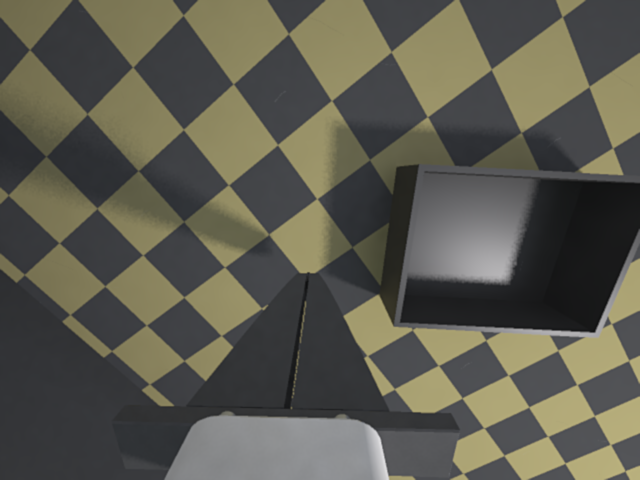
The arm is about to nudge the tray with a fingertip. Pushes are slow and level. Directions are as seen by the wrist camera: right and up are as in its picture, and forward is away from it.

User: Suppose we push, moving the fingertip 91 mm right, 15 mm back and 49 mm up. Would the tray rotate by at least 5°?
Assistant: Yes.

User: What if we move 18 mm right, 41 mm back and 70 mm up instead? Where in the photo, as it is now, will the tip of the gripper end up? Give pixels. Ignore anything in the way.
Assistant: [333, 179]
